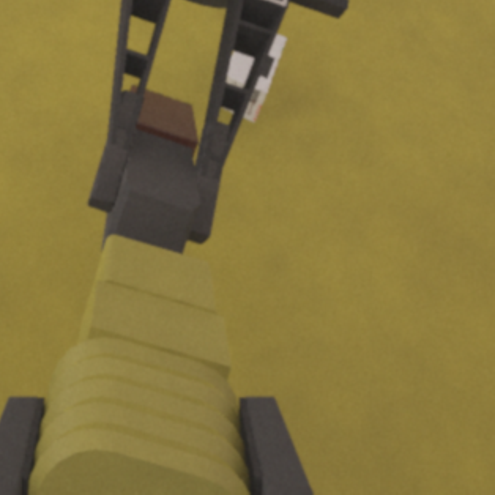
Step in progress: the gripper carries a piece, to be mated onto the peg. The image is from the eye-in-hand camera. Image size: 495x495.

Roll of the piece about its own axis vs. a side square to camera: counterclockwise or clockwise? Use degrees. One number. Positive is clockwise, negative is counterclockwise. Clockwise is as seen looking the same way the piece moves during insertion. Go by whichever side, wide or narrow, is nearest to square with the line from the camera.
15

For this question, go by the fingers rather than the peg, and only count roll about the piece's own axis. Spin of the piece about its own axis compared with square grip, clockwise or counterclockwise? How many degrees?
16° clockwise

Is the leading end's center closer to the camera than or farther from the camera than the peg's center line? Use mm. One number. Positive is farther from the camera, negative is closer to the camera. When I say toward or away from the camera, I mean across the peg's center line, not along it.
6.5

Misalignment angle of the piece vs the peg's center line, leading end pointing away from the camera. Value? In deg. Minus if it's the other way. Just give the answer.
0

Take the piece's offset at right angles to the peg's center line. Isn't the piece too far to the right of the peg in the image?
No

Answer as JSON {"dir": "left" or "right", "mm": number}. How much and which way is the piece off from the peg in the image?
{"dir": "left", "mm": 1.3}

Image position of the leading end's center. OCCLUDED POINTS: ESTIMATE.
(145, 298)

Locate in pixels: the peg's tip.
(150, 231)

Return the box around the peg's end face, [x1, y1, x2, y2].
[108, 189, 192, 272]

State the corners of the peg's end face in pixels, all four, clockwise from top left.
(130, 189), (192, 211), (170, 272), (108, 250)

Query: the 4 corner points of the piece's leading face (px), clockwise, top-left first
(108, 232), (212, 262), (182, 363), (78, 333)

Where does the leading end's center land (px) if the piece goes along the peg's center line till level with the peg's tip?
(146, 250)

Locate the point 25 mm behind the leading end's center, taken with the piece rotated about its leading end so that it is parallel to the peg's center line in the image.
(144, 358)

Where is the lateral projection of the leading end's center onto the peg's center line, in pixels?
(150, 275)
